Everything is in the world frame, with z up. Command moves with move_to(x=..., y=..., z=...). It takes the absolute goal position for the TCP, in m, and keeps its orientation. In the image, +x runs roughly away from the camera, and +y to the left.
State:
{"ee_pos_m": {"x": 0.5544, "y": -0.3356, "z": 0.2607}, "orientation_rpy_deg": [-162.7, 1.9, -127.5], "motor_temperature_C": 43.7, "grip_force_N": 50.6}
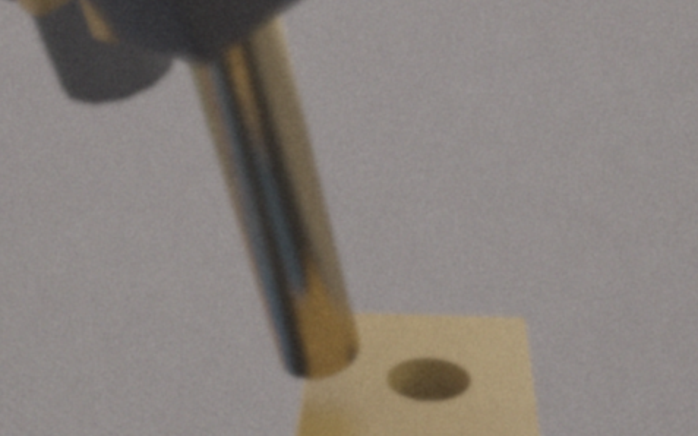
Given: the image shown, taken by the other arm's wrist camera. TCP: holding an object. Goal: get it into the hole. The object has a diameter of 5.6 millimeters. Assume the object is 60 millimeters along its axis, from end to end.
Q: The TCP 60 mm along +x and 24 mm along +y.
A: move_to(x=0.6144, y=-0.3116, z=0.2607)

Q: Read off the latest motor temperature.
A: 43.7 C

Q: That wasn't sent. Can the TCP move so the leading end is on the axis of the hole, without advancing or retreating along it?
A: move_to(x=0.5558, y=-0.3429, z=0.2607)
